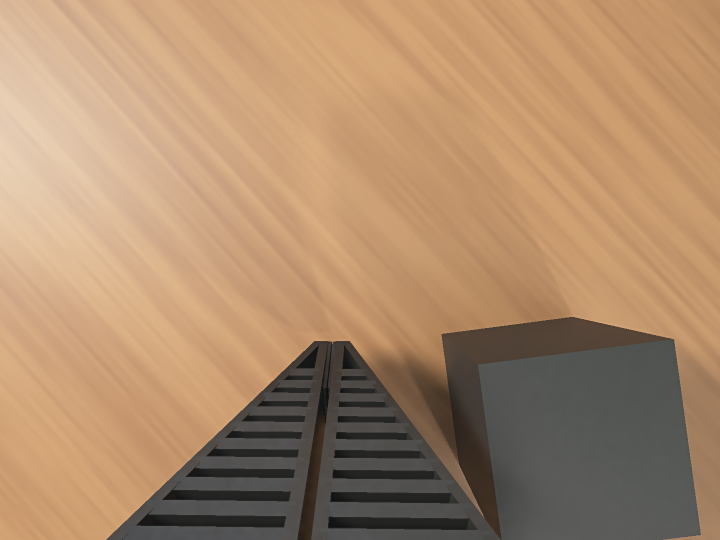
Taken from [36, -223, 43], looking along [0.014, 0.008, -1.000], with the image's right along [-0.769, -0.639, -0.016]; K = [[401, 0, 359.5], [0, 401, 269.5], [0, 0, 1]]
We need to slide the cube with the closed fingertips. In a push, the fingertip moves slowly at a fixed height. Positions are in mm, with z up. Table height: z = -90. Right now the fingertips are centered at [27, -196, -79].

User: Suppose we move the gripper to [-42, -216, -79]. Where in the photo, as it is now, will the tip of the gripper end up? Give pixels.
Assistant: [547, 454]

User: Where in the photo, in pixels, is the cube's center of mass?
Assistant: [545, 414]

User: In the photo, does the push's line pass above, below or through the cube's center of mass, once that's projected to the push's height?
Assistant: Below it

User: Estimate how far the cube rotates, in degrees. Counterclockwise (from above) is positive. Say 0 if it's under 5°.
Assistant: 46

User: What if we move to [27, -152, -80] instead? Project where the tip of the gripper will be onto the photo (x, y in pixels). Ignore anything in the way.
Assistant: [241, 467]

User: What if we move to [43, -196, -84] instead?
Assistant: [294, 321]
